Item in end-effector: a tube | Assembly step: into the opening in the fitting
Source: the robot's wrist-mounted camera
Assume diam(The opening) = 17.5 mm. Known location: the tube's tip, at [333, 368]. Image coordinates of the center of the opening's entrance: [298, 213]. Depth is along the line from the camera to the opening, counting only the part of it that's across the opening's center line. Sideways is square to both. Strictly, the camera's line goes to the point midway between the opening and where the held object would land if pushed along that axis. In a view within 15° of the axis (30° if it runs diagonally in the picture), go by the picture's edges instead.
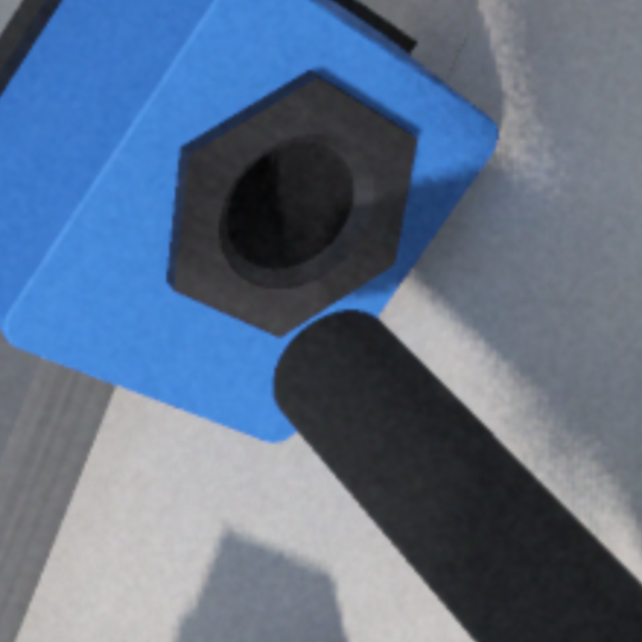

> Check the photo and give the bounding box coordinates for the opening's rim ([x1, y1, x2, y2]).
[233, 148, 361, 276]

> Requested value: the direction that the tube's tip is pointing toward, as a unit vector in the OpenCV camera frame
[-0.54, -0.51, 0.68]

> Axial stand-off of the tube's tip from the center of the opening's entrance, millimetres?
21 mm

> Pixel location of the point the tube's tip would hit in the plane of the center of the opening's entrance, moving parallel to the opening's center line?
[255, 283]

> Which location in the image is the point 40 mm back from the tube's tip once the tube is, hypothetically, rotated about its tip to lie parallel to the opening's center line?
[522, 574]

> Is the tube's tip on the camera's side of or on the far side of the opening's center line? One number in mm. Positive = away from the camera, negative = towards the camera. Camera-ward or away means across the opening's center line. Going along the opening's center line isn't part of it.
3
